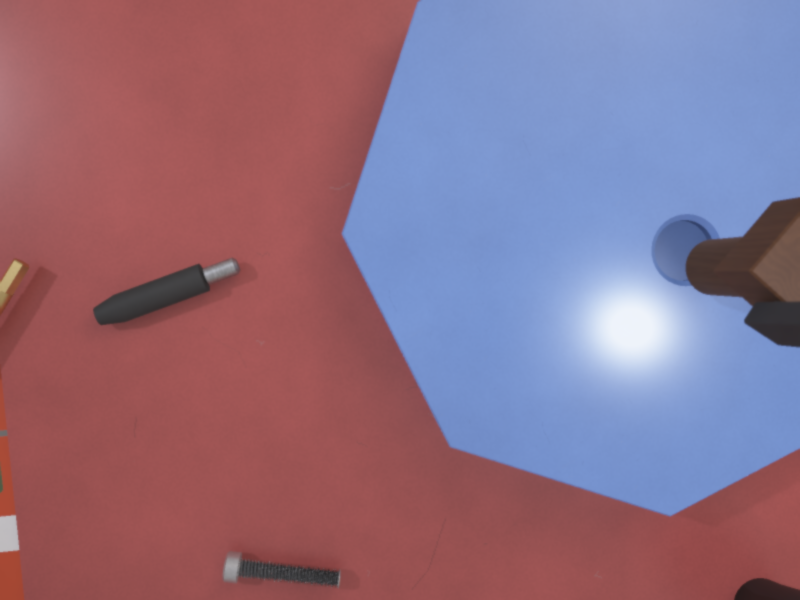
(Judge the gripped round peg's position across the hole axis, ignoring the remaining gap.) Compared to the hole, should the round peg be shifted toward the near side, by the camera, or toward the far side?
Toward the near side, 3 mm.
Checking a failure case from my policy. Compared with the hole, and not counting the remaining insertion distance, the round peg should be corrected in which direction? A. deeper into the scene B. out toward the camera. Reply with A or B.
B
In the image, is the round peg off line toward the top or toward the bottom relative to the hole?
Toward the bottom
